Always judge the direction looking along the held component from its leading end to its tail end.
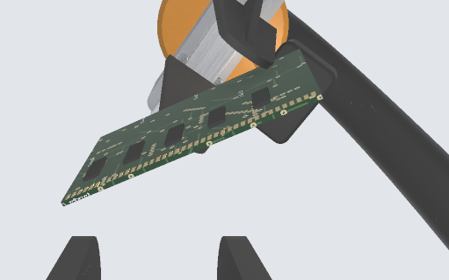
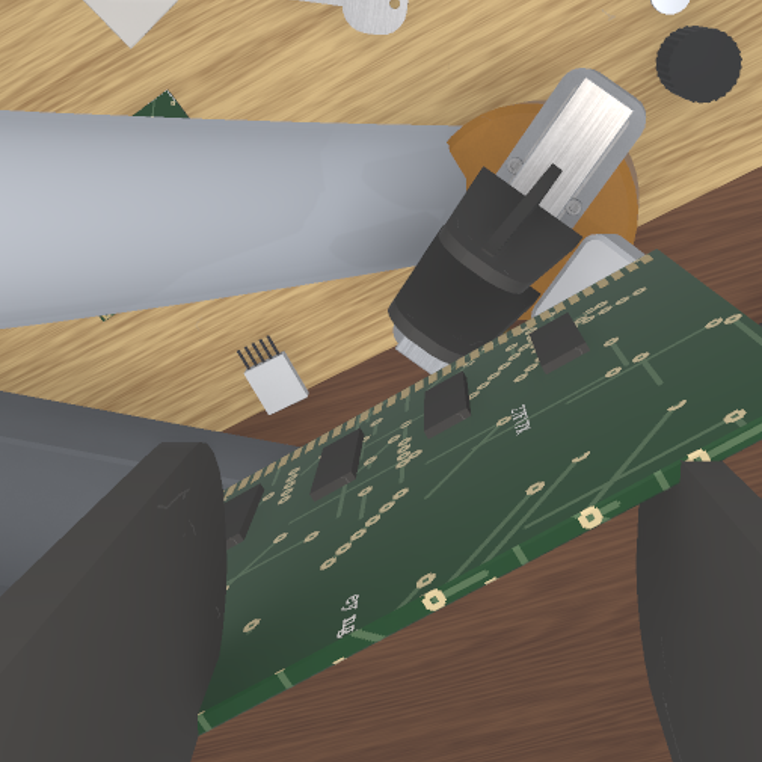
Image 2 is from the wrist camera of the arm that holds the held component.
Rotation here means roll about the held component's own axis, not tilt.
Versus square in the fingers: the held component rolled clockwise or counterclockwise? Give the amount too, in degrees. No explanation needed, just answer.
30° clockwise

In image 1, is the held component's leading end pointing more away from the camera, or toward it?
toward
